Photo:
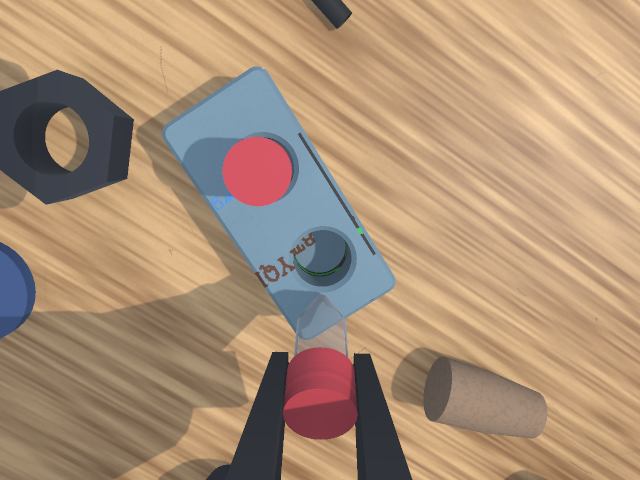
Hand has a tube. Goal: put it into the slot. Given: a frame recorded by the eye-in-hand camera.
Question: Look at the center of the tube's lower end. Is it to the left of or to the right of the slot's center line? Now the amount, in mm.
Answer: 3 mm left
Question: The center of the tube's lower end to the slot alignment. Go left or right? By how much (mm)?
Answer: 3 mm right
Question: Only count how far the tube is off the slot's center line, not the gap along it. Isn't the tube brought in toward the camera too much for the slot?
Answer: No
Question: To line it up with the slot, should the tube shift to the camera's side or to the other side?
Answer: the camera's side
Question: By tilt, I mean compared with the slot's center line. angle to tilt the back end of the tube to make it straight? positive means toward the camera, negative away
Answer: +18°
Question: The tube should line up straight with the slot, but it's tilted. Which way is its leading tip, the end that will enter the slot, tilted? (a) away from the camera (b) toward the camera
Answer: b
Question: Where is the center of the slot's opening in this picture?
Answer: (322, 259)
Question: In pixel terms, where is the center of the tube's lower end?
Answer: (321, 299)
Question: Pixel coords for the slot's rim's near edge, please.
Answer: (316, 231)
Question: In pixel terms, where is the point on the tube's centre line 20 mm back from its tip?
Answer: (321, 348)
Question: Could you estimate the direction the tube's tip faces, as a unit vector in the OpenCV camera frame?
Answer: [0.02, -0.49, 0.87]
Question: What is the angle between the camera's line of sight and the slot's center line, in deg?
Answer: 13
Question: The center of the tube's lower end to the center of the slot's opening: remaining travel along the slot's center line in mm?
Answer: Unclear when looking along the axis: roughly 0 to 10 mm. A look from the side would help.
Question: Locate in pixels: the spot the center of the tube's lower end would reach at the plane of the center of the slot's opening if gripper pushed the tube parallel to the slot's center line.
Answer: (321, 296)
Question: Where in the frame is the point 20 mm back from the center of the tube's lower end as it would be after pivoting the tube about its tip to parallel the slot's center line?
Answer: (326, 324)
